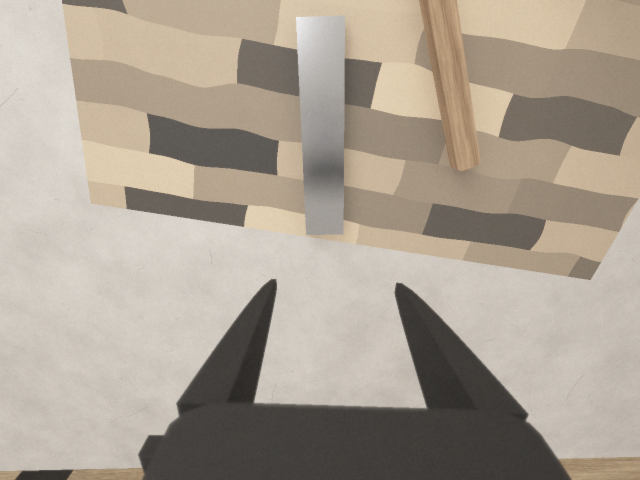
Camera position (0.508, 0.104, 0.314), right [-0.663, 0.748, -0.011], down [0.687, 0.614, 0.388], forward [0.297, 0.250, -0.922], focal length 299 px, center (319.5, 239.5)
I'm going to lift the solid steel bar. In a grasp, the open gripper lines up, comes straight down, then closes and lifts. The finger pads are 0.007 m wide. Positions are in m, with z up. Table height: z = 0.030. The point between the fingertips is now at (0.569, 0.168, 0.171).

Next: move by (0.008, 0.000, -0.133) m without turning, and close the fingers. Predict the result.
It swings in the fingers, since they grip too far from its center of mass.

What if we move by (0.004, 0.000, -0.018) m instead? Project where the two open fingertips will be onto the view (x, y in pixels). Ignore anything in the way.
(276, 273) and (383, 276)

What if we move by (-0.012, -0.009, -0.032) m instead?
(284, 237) and (387, 240)

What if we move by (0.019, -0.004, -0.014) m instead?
(256, 287) and (363, 290)

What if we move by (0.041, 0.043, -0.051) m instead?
(296, 315) and (379, 317)

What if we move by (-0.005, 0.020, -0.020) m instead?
(310, 281) and (415, 284)

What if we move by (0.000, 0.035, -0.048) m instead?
(323, 277) and (413, 280)

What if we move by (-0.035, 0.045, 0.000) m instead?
(378, 290) and (496, 293)

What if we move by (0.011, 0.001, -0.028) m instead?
(274, 273) and (374, 276)
